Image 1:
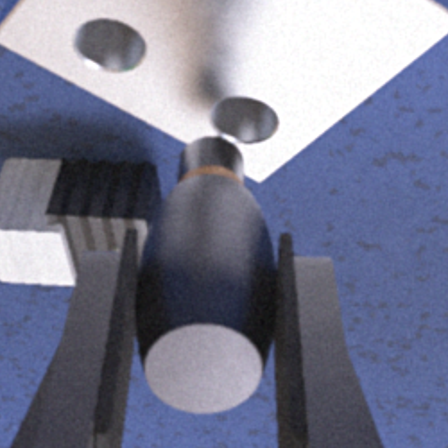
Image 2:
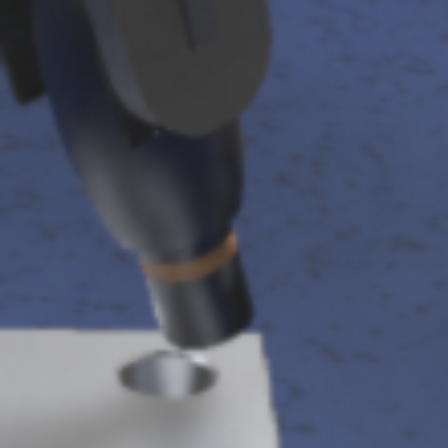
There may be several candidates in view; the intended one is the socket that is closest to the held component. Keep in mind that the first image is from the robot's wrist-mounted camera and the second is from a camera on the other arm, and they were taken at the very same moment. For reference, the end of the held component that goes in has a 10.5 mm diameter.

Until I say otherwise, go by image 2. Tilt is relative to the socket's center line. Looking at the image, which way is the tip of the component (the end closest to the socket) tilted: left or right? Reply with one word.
right

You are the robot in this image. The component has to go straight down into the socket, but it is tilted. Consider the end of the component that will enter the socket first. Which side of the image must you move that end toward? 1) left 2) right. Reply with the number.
1

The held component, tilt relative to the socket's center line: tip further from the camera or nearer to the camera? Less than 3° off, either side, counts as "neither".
further

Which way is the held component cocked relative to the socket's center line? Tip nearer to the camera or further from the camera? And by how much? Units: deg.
further, 5.6°

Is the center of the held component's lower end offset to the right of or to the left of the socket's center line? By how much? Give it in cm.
right, 0.46 cm

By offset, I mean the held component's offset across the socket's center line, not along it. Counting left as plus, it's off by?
-4.6 mm
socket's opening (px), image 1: (244, 120)
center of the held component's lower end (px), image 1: (212, 161)
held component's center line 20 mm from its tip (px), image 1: (208, 243)
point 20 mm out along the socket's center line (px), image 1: (230, 223)
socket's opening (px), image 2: (167, 373)
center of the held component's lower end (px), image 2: (209, 325)
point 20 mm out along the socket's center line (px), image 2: (171, 202)
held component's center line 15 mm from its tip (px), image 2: (174, 203)
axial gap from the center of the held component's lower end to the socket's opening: 0.70 cm
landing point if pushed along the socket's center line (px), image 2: (207, 383)
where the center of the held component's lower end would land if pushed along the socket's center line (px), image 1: (217, 128)

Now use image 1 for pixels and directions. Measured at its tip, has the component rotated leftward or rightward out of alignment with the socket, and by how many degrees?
Leftward, 4.2°

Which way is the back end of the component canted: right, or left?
It's canted right.

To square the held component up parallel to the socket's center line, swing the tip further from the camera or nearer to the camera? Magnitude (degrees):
nearer, 17.0°

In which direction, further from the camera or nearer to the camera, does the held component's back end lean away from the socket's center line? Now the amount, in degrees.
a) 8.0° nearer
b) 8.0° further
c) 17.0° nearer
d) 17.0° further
c
